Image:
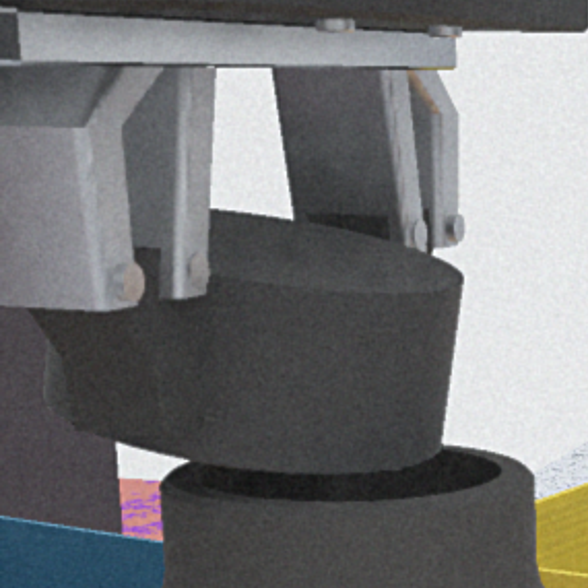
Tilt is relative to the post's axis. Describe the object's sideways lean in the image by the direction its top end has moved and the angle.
Right, 9°
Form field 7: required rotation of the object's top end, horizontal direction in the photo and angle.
Left, 9°
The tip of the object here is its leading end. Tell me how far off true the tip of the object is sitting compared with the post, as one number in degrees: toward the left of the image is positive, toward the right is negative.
9°
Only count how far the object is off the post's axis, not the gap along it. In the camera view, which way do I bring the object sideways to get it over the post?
To the right
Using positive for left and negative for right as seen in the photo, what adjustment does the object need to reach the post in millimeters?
-14.1 mm
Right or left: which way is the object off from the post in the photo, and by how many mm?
Left, 14.1 mm
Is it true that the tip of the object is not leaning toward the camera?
Yes
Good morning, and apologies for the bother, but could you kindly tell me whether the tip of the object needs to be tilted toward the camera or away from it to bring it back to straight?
Toward
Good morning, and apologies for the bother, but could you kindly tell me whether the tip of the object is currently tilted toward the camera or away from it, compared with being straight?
Away
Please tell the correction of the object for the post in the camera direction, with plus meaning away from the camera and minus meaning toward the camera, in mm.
-7.2 mm
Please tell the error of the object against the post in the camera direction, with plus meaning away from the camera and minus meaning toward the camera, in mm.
+7.2 mm
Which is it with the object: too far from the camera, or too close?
Too far from the camera, 7.2 mm.
